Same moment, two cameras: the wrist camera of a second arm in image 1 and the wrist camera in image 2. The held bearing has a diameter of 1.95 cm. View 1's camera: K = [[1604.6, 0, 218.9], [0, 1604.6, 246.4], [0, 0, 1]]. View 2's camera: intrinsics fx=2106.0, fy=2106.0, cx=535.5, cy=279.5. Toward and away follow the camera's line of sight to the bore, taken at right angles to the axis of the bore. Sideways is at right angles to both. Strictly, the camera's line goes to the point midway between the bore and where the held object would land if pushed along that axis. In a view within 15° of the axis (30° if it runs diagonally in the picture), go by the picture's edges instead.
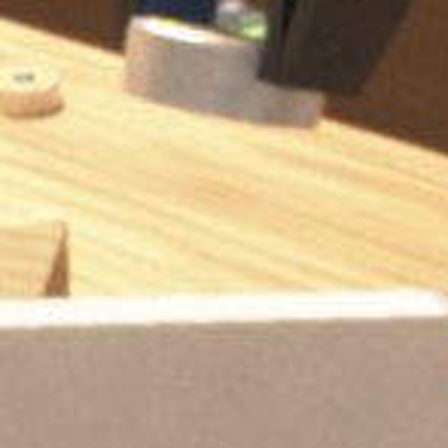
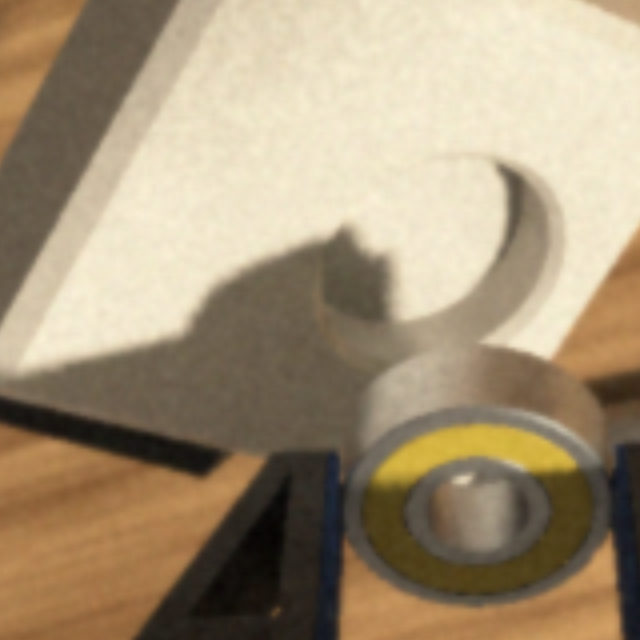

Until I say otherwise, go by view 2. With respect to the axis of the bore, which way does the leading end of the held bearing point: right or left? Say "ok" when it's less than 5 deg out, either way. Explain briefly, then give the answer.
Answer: Leading end at (476,448)
10 mm back along its center line: (478,543)
If it were straight, that would be at (529,535)
The difference has a component of 47.0 px left
At about 14.39 px/mm, that's 47.0 / 14.39 = 3.3 mm
Its back end leans asin(3.3 / 10) = 19° that way, so its leading end points right
=> Right
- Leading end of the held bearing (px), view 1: (219,108)
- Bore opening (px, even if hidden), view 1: (184,317)
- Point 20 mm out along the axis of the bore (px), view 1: (178,113)
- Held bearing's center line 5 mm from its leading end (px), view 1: (229,56)
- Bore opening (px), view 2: (442,269)
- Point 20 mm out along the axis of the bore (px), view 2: (539,418)
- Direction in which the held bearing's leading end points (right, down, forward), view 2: [-0.04, -0.60, 0.80]
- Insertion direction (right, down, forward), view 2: [-0.39, -0.55, 0.74]
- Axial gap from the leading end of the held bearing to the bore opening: 19.9 mm
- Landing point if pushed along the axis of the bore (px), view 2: (385,296)
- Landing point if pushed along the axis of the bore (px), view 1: (225,314)
